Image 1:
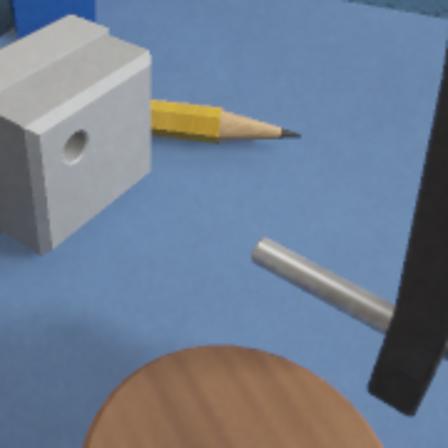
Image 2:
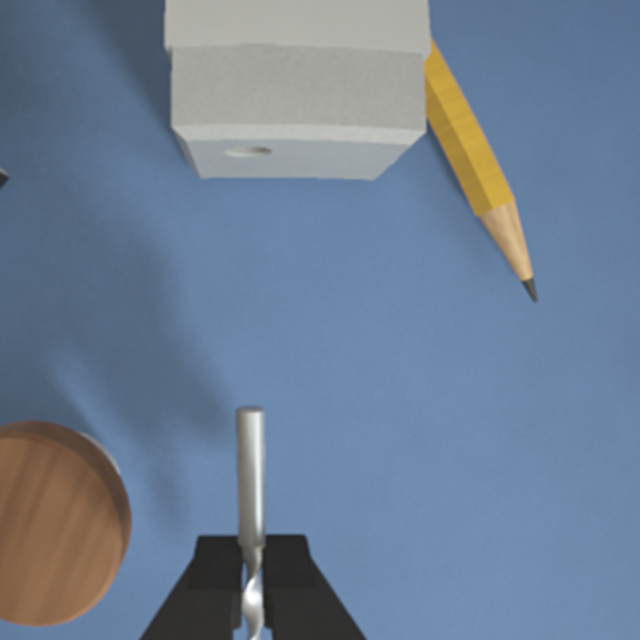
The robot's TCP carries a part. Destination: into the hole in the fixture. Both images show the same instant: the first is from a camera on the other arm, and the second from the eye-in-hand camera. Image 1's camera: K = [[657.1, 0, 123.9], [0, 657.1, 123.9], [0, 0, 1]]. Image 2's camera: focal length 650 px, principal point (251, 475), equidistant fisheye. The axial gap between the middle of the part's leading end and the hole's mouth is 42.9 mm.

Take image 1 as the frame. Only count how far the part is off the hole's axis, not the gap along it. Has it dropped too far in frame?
Yes

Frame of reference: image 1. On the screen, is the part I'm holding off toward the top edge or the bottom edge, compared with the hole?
bottom

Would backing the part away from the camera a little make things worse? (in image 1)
Yes

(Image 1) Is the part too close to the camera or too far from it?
Too far
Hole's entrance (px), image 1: (76, 147)
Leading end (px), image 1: (257, 249)
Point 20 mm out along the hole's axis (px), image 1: (152, 187)
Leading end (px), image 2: (249, 407)
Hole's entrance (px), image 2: (248, 151)
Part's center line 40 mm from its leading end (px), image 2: (253, 617)
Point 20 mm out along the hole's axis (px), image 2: (248, 270)
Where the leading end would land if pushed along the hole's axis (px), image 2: (248, 154)
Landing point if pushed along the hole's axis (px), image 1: (76, 153)
